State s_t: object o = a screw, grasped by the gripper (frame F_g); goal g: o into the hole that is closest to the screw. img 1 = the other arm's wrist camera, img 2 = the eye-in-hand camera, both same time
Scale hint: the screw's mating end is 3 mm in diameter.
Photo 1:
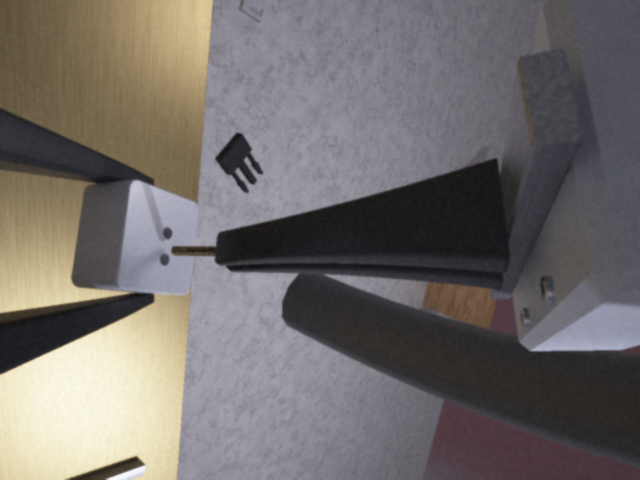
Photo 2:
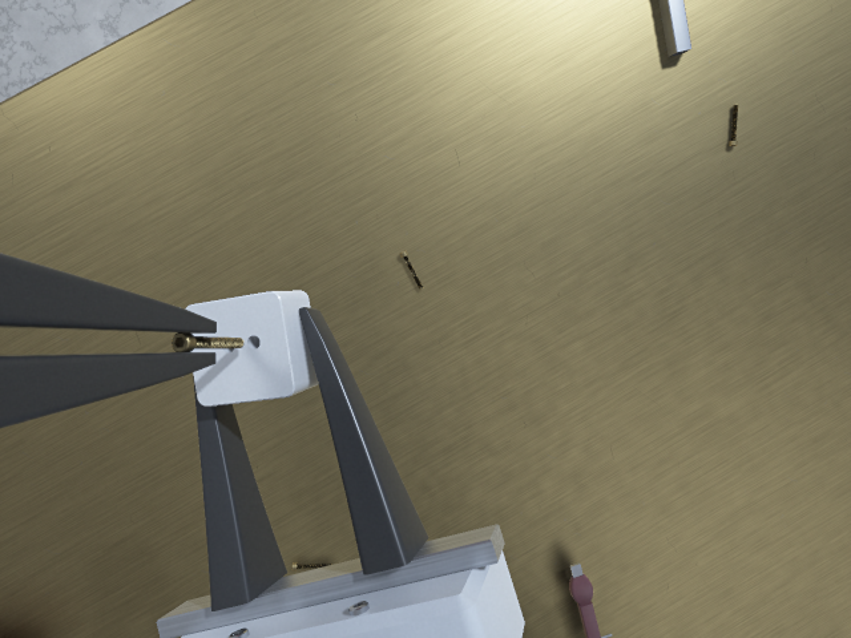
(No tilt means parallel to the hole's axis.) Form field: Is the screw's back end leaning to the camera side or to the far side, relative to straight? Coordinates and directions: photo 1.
The back end leans 6° to the far side.

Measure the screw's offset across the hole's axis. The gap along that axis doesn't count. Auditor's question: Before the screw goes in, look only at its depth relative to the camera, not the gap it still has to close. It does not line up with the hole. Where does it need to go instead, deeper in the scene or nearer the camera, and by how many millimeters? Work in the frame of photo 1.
Nearer the camera, 0.8 mm

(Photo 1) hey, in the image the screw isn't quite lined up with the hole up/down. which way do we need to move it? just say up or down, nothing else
down

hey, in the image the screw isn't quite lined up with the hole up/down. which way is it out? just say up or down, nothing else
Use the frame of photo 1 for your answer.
up
